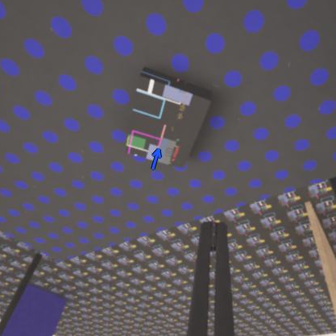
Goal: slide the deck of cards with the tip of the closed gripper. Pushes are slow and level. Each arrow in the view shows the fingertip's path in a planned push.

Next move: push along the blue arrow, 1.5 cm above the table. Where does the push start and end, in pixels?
From [152, 168] to [158, 149]

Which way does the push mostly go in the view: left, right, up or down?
up

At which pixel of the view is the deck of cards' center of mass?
[166, 123]

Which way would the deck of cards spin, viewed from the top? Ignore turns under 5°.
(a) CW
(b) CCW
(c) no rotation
c
